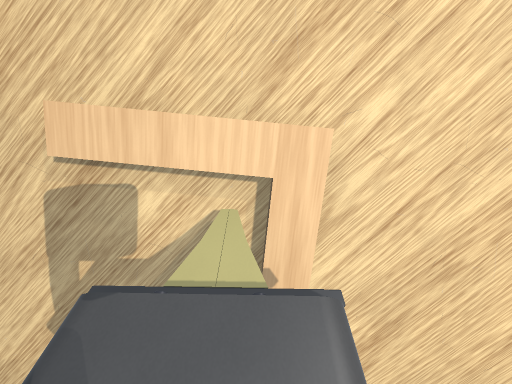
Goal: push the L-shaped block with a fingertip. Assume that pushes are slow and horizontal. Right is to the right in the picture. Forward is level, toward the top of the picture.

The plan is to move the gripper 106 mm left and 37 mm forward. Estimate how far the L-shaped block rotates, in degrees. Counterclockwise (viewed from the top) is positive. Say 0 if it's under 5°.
0
